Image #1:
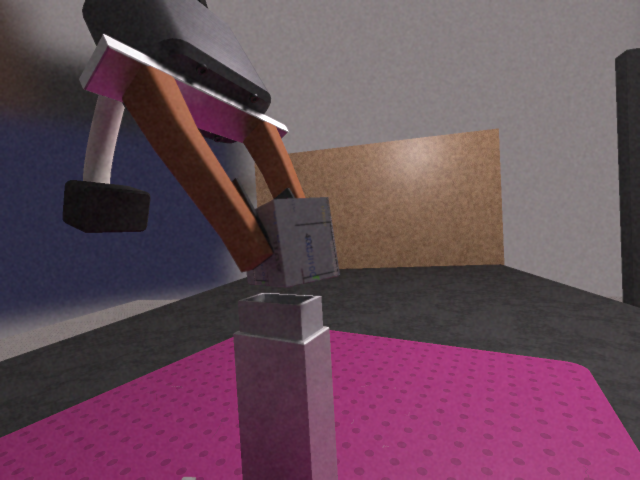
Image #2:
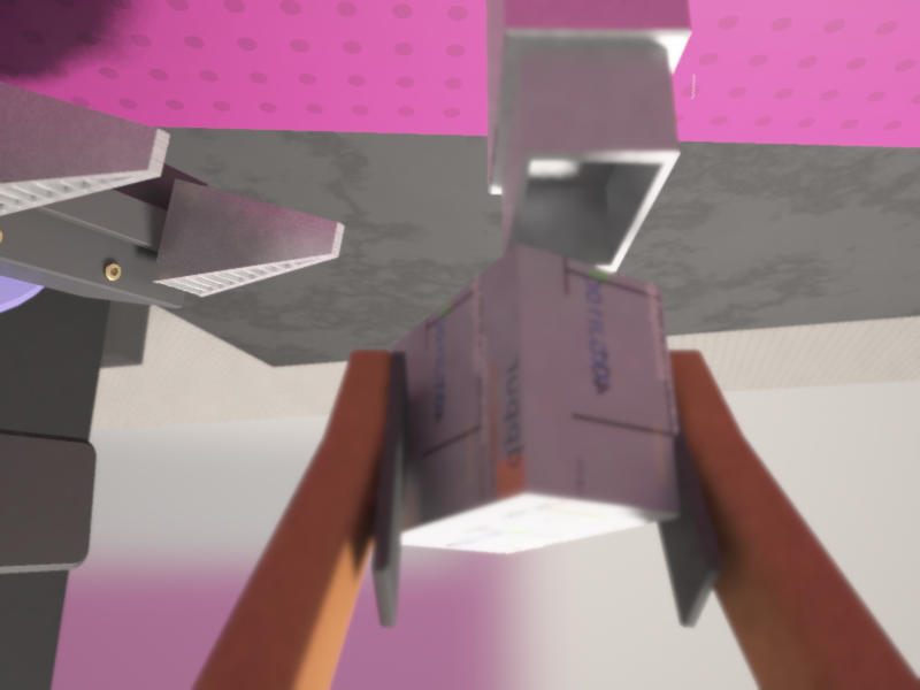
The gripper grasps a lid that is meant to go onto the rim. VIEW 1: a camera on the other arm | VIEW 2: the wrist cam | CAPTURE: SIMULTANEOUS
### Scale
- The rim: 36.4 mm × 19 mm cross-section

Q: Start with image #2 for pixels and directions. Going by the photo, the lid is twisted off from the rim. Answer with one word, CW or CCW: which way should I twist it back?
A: CCW

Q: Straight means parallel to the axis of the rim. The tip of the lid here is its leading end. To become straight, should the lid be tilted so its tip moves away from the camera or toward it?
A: It should be tilted so its tip moves toward the camera.

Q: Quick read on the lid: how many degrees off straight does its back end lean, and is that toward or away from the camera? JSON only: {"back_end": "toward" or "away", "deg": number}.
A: {"back_end": "toward", "deg": 6}

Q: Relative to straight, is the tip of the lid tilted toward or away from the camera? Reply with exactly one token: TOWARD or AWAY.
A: AWAY

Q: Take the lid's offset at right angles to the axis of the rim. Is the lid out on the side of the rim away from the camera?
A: Yes

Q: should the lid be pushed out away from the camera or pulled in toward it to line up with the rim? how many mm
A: pulled in toward the camera, 12 mm

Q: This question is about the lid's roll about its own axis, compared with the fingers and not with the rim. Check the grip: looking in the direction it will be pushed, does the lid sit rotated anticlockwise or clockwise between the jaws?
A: It sits rotated clockwise between the jaws.

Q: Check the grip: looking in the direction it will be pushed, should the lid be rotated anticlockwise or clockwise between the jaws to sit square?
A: It should be rotated anticlockwise between the jaws.

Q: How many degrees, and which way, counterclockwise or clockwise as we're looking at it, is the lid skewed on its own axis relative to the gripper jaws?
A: 29 degrees clockwise

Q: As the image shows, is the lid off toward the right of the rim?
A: No

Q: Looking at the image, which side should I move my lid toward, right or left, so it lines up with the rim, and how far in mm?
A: Right, 11 mm
